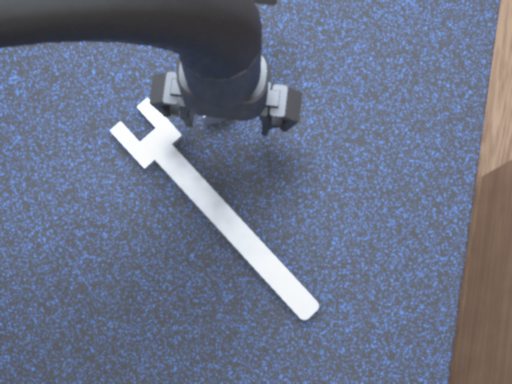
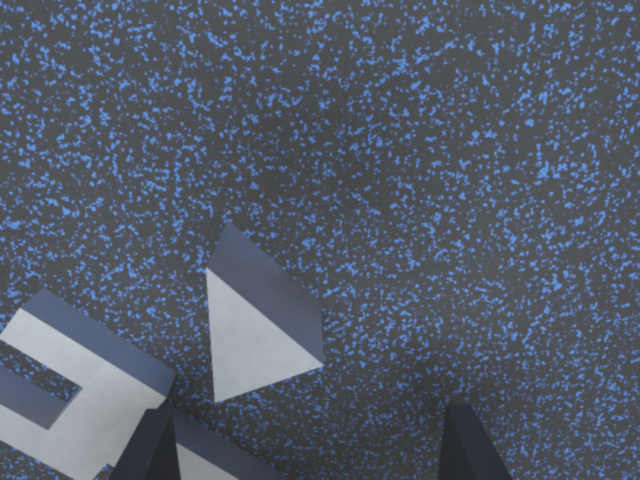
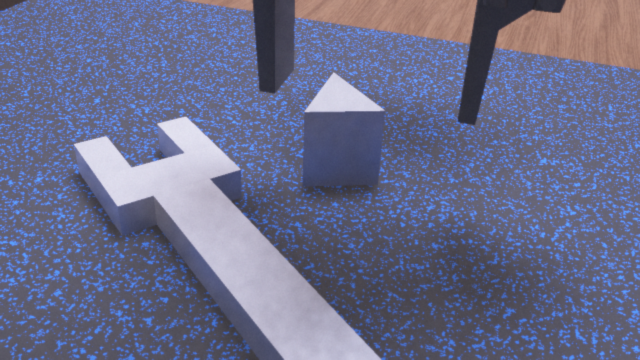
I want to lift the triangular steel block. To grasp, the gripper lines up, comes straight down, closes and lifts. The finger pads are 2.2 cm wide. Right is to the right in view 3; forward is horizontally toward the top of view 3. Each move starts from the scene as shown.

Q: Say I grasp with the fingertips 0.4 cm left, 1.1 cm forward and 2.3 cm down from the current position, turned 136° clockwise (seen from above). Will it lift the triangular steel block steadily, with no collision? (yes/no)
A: yes

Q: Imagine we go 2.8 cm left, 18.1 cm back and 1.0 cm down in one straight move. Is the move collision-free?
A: Yes

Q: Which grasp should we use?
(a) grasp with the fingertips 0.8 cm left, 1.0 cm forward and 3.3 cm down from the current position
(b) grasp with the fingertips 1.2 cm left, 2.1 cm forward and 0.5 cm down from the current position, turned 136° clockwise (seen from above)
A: (a)

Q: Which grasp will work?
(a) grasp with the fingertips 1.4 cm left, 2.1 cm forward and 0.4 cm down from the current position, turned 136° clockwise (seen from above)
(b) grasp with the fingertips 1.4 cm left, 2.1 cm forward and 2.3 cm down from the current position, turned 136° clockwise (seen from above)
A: (b)

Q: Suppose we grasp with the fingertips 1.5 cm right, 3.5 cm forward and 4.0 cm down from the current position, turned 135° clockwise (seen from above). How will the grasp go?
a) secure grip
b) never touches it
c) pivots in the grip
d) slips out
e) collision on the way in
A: e
